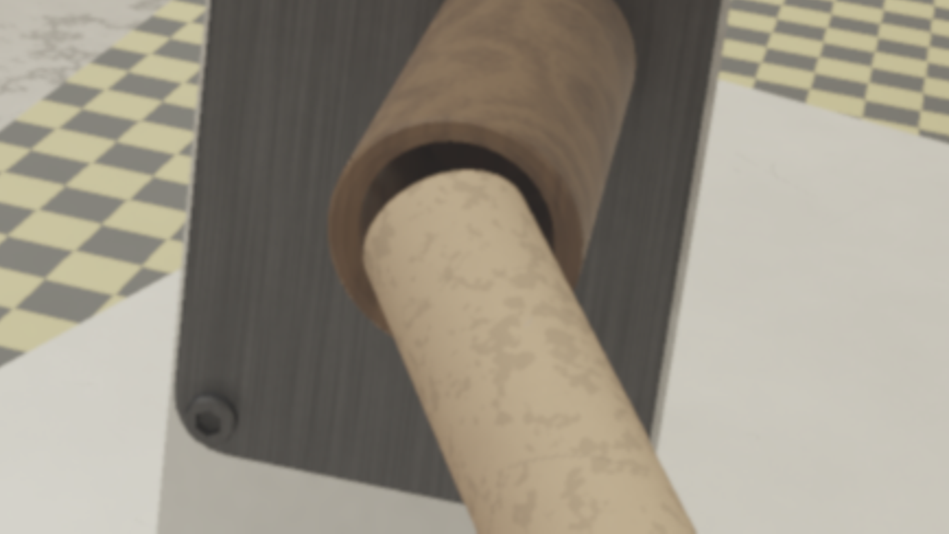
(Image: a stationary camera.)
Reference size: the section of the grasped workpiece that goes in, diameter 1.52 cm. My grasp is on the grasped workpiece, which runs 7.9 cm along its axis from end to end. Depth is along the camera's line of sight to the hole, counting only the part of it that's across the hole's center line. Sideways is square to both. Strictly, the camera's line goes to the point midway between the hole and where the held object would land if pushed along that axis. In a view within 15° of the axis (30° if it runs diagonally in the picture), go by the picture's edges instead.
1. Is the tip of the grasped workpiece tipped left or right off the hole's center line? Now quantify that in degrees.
Left, 33°

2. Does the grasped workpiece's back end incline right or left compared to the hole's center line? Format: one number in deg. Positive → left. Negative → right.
-33

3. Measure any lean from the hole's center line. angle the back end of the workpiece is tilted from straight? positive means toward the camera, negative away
-10°

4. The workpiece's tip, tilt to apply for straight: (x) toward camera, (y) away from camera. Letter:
y

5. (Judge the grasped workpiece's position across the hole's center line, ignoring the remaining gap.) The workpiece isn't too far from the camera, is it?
No, it isn't.
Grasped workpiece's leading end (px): (446, 237)
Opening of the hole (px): (453, 239)
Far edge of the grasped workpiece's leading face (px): (411, 301)
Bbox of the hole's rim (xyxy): [355, 145, 552, 332]
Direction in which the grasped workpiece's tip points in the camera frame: [-0.28, -0.56, 0.78]
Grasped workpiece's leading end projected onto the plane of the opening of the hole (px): (466, 192)
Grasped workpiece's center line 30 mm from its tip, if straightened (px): (379, 390)
